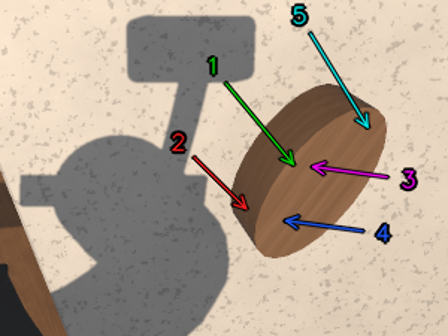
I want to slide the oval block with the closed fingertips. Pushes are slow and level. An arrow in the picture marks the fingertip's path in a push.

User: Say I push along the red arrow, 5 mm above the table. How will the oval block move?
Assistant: It slides, and turns counterclockwise by about 30° (seen from above).
